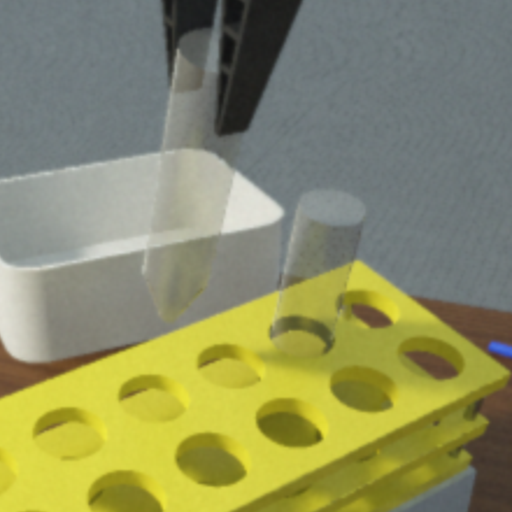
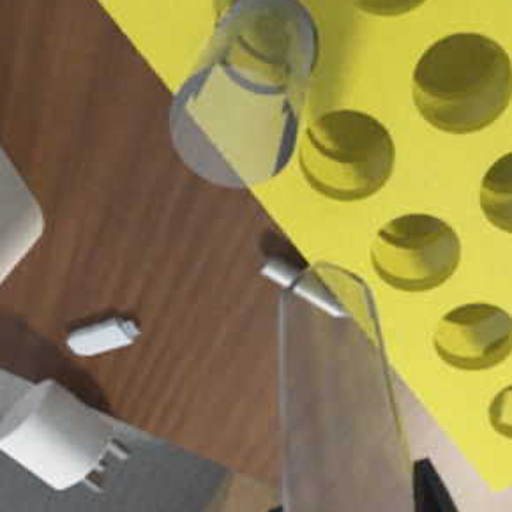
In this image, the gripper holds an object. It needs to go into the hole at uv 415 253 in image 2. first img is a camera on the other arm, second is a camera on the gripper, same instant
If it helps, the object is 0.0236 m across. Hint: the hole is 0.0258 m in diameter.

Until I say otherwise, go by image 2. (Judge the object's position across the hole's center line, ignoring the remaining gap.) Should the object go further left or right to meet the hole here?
right
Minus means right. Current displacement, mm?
25.8 mm
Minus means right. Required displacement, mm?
-25.8 mm
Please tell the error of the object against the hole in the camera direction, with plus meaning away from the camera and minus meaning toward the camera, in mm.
-5.0 mm
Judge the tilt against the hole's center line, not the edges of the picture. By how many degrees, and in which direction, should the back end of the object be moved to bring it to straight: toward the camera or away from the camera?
3°, away from the camera
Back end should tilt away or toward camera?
away
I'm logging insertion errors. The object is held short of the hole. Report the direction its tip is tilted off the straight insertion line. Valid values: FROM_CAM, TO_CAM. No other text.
FROM_CAM
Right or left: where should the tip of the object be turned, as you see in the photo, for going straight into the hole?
right
